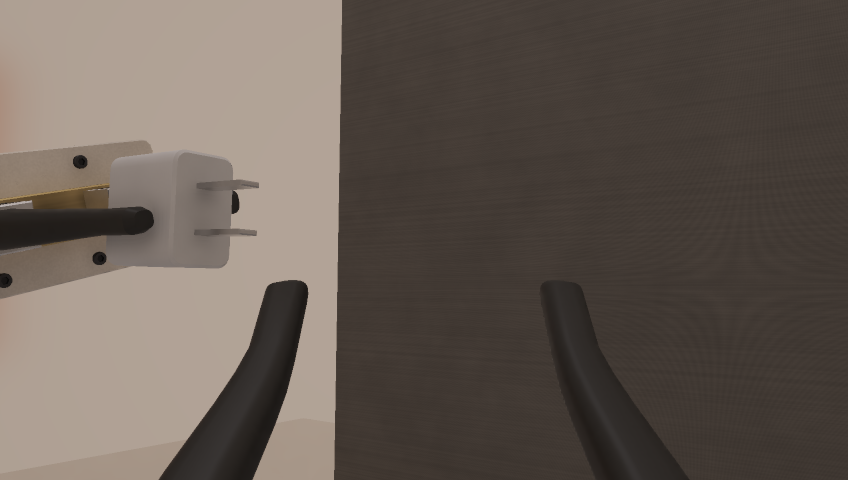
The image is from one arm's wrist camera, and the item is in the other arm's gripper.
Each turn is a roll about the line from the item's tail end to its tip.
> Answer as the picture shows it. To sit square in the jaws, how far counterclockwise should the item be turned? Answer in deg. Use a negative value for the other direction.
15
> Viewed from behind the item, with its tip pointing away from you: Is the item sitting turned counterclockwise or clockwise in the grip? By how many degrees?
15° counterclockwise
